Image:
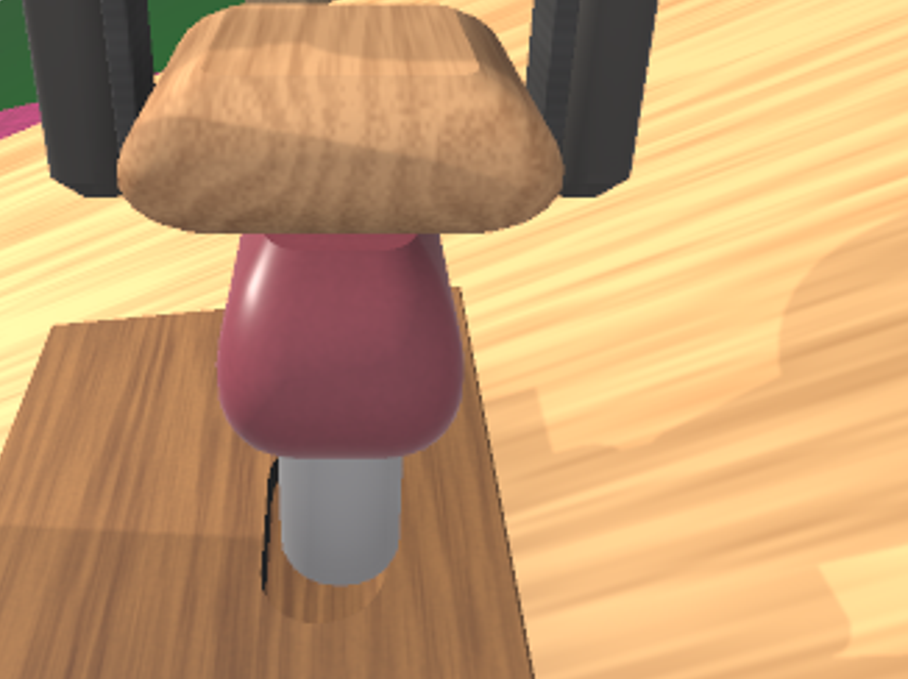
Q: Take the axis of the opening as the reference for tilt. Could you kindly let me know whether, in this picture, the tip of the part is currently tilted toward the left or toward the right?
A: The tip is tilted toward the left.
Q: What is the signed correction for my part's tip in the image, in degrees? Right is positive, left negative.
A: 7°
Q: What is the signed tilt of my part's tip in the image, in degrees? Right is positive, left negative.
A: -7°
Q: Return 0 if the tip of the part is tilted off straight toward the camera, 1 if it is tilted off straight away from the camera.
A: 0
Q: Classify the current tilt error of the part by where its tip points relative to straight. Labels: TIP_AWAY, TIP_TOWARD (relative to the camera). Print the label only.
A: TIP_TOWARD
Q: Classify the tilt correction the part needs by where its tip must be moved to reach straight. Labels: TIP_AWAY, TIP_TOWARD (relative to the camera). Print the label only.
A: TIP_AWAY
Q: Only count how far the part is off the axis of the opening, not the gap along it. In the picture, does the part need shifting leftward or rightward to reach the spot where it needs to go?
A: It needs shifting leftward.
